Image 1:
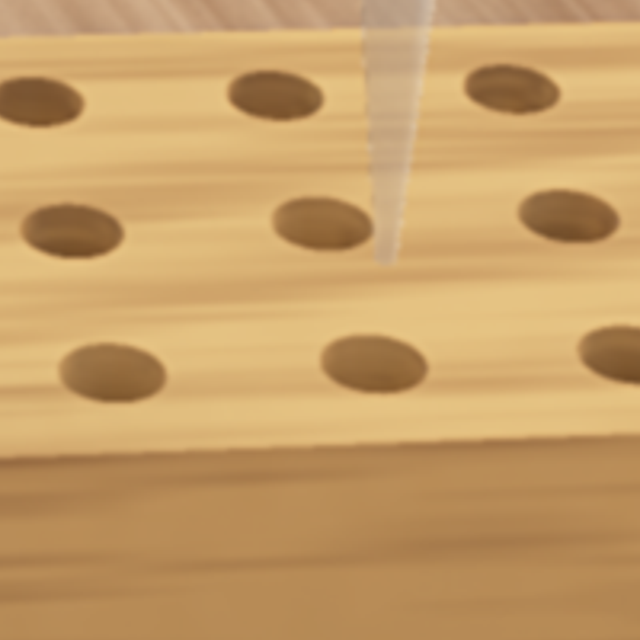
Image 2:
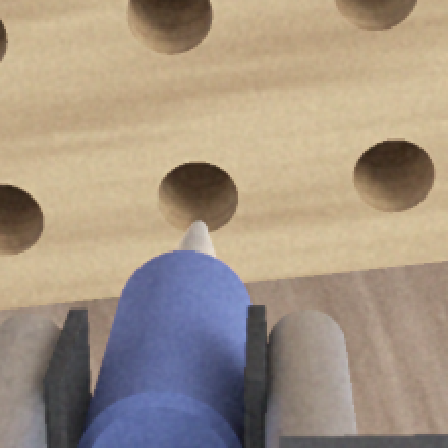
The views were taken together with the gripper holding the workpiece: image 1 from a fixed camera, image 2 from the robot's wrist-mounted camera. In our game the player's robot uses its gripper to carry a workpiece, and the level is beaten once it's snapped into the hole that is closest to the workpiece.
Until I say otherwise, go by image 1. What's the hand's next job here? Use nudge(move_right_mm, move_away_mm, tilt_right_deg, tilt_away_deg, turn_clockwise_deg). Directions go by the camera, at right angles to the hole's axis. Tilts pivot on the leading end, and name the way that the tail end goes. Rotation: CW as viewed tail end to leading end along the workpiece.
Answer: nudge(-0.1, -1.4, 3, -15, 0)
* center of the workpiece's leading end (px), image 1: (385, 262)
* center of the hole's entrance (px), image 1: (373, 363)
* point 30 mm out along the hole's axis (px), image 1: (401, 98)
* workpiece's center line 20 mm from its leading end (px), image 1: (394, 61)
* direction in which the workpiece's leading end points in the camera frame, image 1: [-0.03, 0.97, 0.24]
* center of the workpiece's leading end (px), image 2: (198, 228)
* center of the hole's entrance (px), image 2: (197, 198)
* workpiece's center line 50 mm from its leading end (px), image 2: (181, 337)
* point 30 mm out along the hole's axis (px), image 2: (194, 315)
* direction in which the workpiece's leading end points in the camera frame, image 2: [0.00, -0.28, 0.96]
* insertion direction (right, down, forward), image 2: [-0.02, -0.53, 0.85]
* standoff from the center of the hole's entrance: 11 mm
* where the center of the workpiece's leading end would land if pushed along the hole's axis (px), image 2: (199, 188)
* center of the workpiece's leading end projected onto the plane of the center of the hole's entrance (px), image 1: (375, 356)
